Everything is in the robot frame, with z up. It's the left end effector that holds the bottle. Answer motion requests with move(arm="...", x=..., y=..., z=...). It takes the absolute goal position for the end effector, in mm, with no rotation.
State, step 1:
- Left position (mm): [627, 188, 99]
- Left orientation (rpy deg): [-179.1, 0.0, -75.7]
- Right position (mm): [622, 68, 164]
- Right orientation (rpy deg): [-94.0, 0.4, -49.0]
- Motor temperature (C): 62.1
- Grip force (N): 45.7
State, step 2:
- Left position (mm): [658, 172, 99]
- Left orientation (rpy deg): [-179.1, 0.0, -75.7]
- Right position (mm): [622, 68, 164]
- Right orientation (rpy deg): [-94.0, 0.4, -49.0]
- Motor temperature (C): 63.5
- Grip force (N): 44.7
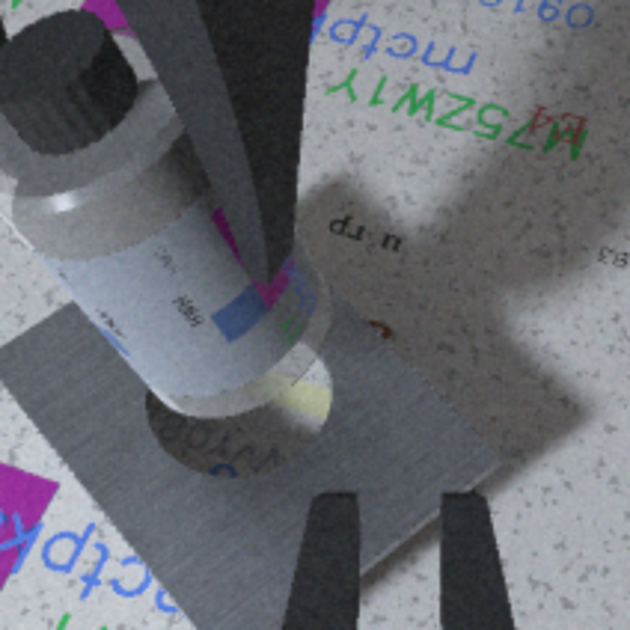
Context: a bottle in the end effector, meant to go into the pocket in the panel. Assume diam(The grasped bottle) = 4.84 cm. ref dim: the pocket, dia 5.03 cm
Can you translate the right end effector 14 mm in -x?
move(arm="right", x=608, y=68, z=164)

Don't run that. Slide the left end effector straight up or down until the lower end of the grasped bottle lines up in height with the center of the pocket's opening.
move(arm="left", x=658, y=172, z=66)
